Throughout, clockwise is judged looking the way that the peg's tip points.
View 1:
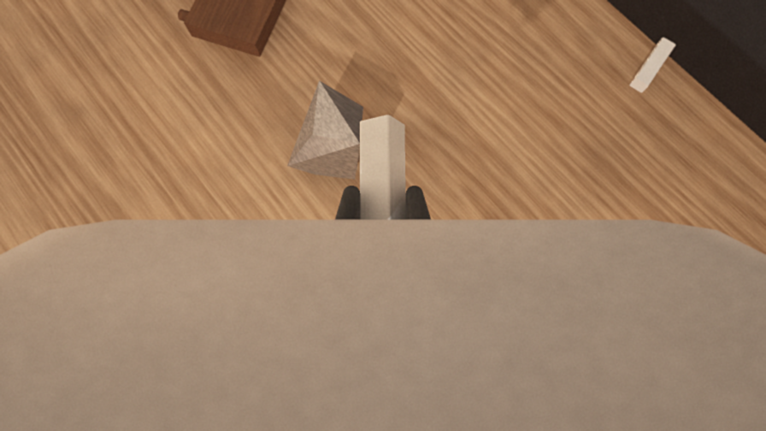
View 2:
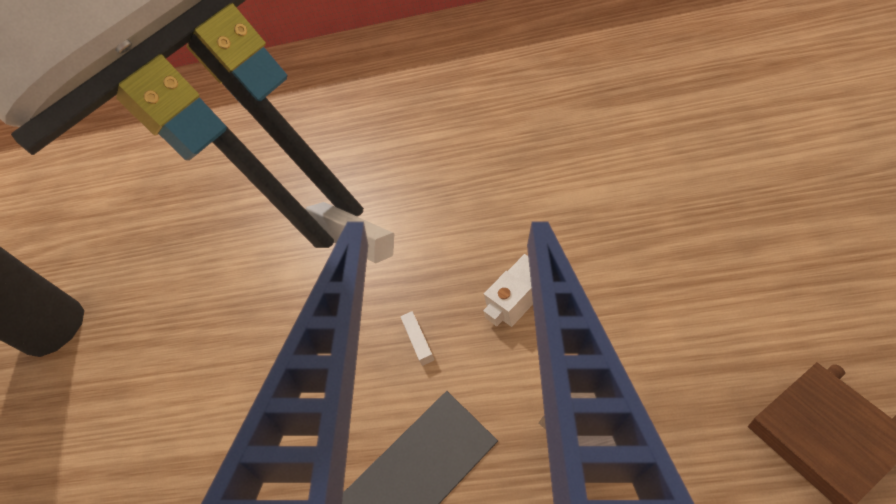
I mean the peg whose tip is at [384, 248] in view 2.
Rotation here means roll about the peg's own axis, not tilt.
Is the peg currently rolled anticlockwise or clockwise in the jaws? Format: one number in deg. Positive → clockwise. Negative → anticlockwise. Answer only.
-31

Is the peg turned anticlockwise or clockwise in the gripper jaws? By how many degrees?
anticlockwise, 31°
